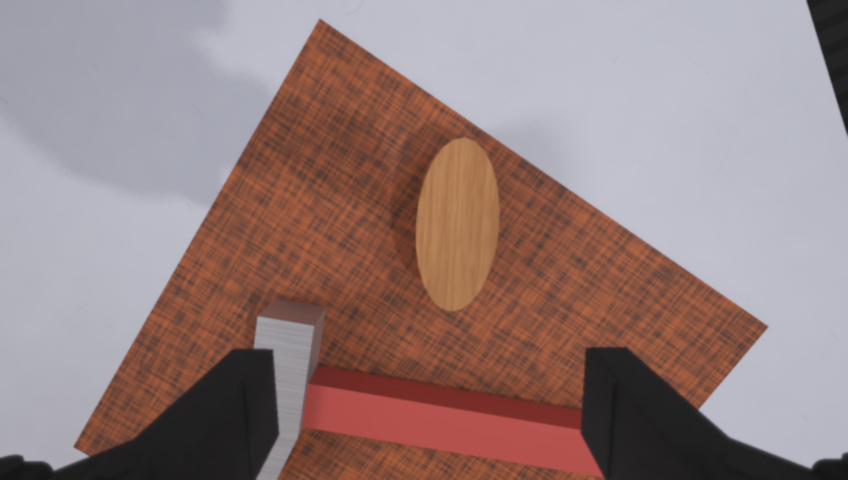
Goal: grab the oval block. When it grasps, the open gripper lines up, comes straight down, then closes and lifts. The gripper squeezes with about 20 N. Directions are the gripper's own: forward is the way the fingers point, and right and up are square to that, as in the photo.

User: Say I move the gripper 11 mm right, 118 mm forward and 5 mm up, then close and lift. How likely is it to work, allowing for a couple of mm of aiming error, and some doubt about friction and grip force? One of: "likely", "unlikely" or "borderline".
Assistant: borderline

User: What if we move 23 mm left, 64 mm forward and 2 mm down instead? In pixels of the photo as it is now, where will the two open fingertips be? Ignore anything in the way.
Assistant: [268, 308] and [459, 307]

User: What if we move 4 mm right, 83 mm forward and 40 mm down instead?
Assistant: [354, 379] and [521, 378]
